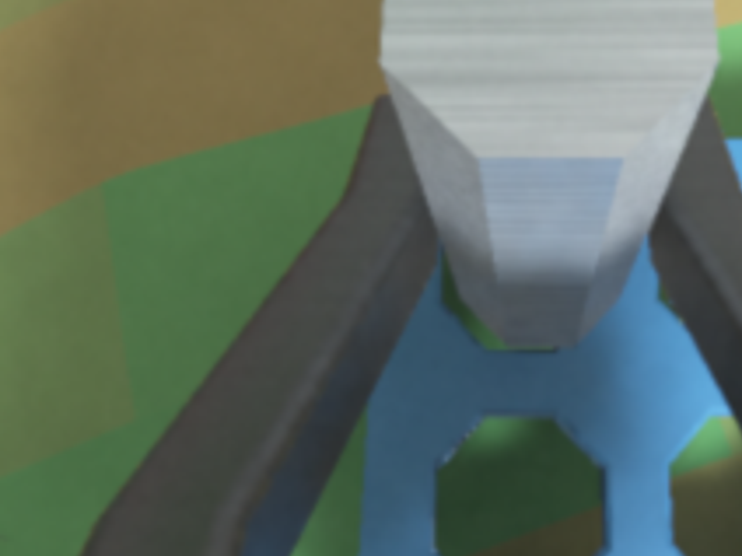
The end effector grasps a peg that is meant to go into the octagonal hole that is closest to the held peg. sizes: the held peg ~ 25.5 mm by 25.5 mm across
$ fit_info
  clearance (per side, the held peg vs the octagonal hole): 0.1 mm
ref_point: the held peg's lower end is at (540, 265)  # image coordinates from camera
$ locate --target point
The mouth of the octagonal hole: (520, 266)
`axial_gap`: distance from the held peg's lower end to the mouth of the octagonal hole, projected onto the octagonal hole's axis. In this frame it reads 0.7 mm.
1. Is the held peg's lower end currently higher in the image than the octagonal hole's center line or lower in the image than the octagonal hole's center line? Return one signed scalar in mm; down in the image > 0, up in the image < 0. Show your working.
Lower end at (540, 265), octagonal hole at (520, 266)
Gap along the axis ≈ 0.7 mm
Pushed straight in, it lands at (540, 266)
Its miss has a component of 0.3 px down in the image
Scale that way ≈ 6.2 px/mm
Offset = 0.3 / 6.2 = 0.0 mm
Answer: 0.0
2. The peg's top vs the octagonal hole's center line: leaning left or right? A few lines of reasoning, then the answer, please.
Lower end at (540, 265)
50 mm back along its center line: (543, 182)
If it were straight, that would be at (559, 178)
The difference has a component of 16.0 px left
At about 8.24 px/mm, that's 16.0 / 8.24 = 1.9 mm
Its top leans asin(1.9 / 50) = 2° that way, so its lower end points right
Answer: left
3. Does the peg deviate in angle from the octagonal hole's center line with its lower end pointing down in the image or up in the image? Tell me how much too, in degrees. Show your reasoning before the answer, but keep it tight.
Lower end at (540, 265)
50 mm back along its center line: (543, 182)
If it were straight, that would be at (559, 178)
The difference has a component of 3.9 px down in the image
At about 8.06 px/mm, that's 3.9 / 8.06 = 0.5 mm
Its top leans asin(0.5 / 50) = 1° that way, so its lower end points up in the image
Answer: up, 1 degree
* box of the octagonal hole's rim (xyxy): [440, 188, 599, 348]
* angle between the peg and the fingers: 65 degrees
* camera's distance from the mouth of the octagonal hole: 18.2 cm
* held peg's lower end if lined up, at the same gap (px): (520, 265)
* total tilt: 2 degrees
